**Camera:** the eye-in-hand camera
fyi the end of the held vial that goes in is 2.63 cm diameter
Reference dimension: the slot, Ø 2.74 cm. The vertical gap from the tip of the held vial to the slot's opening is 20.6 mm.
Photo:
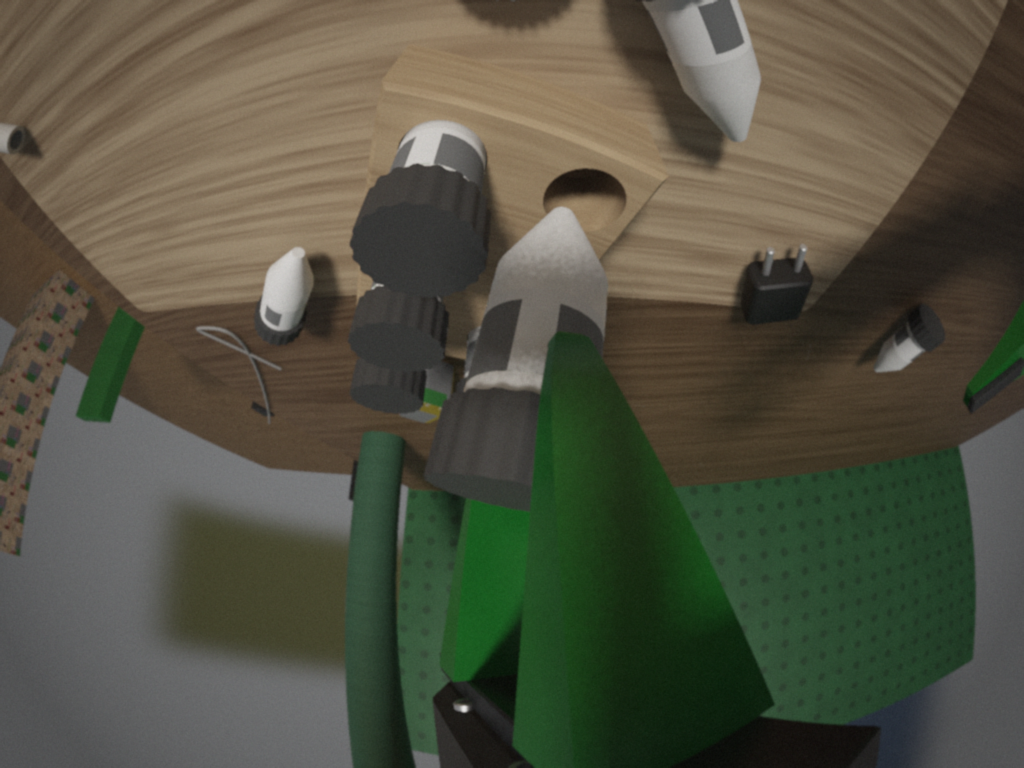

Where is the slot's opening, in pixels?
(585, 201)
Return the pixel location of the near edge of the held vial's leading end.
(561, 207)
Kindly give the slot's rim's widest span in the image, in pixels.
84 px
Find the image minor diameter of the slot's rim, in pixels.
63 px
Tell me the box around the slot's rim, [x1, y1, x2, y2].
[542, 168, 626, 231]
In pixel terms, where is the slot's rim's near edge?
(581, 168)
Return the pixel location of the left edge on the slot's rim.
(543, 205)
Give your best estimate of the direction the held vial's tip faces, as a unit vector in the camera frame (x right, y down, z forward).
[0.19, -0.89, 0.41]
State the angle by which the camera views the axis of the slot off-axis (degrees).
40°
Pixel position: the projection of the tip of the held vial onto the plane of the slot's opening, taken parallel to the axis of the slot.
(558, 173)
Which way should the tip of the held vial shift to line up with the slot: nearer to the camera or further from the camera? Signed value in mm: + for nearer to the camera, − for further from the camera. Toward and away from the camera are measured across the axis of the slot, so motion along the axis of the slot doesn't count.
-12.6
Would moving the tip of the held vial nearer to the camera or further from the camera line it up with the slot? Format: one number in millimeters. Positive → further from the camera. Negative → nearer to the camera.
12.6
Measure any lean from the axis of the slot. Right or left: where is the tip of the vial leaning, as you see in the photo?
right
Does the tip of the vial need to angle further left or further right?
Further left
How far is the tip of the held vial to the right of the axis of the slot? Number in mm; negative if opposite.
-7.1
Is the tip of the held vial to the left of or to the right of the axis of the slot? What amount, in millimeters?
left, 7.1 mm
